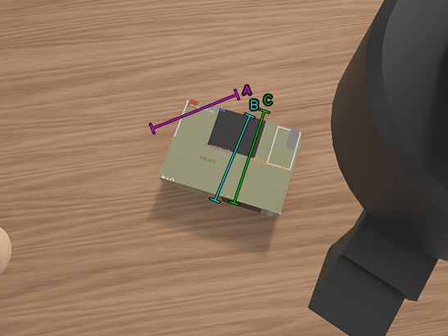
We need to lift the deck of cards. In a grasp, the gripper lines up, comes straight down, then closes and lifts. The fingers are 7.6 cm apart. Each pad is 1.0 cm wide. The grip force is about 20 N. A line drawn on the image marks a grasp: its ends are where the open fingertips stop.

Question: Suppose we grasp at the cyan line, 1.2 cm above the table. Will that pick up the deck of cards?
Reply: Yes
